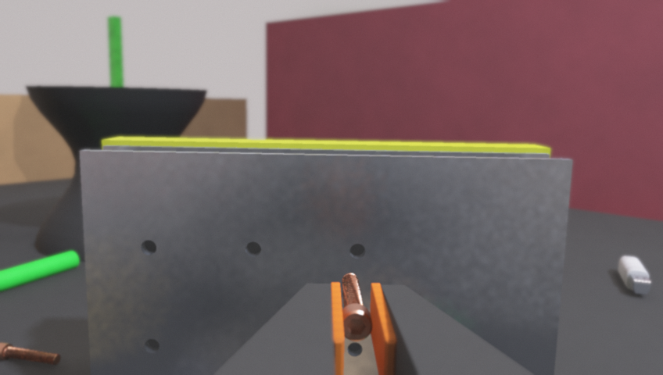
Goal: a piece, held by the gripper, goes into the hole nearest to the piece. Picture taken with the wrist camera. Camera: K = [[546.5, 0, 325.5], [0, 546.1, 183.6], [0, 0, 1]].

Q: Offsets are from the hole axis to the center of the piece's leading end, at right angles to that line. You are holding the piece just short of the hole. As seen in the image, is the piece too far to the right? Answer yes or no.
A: No
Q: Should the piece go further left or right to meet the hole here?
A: right
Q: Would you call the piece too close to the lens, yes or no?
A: Yes
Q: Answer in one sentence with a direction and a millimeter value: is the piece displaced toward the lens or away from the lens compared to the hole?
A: It is displaced 0.6 mm toward the lens.
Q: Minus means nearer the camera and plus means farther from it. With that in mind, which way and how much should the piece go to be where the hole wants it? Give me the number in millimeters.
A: +0.6 mm
